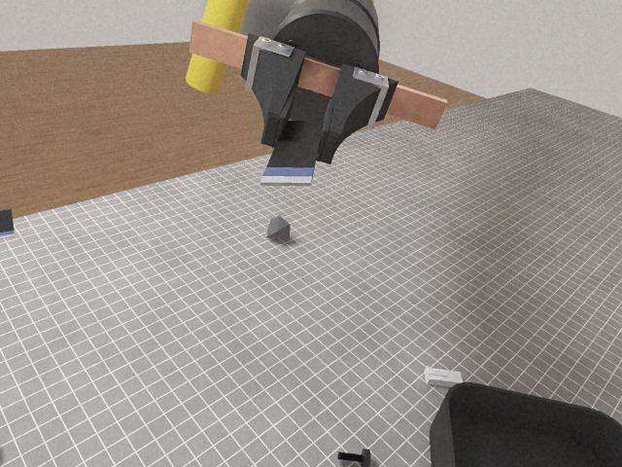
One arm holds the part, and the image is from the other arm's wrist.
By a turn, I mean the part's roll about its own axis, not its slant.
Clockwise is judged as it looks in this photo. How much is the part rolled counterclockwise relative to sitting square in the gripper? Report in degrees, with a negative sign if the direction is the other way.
18.2
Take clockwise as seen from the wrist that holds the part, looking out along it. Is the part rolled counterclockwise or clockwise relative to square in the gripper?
clockwise
